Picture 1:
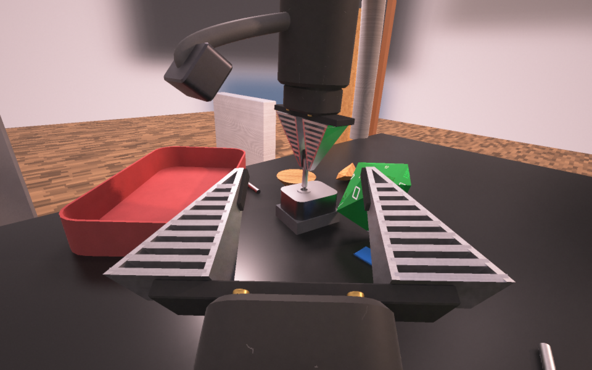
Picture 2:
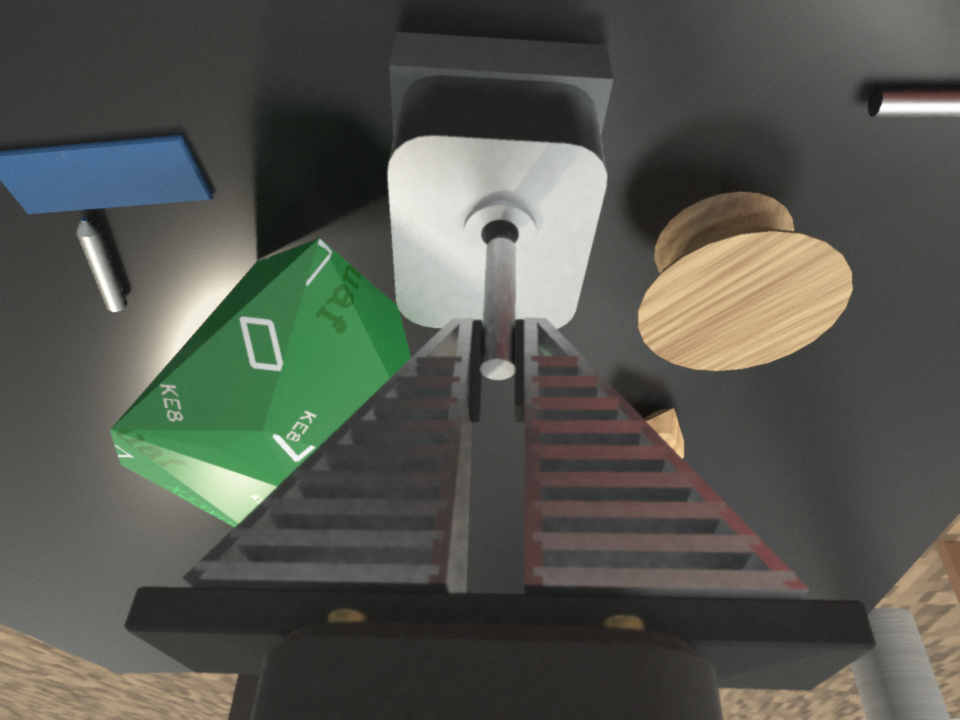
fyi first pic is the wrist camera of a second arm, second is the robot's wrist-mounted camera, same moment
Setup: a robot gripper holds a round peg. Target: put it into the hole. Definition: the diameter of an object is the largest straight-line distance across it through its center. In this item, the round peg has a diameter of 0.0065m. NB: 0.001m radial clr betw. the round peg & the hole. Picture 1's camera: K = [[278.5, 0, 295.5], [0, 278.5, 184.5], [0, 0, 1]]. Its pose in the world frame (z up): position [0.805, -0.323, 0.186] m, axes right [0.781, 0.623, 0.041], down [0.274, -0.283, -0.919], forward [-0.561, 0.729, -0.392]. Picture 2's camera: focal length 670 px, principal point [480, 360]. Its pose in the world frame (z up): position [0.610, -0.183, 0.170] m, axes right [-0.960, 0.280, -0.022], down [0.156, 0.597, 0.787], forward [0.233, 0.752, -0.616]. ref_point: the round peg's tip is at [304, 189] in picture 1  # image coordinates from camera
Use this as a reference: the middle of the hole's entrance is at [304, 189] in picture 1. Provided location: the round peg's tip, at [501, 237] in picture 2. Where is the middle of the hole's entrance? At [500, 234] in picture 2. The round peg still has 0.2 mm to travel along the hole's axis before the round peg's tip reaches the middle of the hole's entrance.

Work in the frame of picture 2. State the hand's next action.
It's lined up and straight, so slide it straight in.
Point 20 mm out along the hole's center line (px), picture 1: [304, 173]
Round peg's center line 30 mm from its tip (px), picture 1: [306, 164]
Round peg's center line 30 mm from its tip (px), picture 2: [498, 343]
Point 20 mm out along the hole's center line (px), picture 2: [499, 301]
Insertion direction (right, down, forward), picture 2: [0.02, -0.79, 0.62]
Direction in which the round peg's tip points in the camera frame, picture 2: [0.04, -0.79, 0.61]
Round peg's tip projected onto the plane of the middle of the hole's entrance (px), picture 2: [501, 236]
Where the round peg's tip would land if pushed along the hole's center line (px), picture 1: [304, 189]
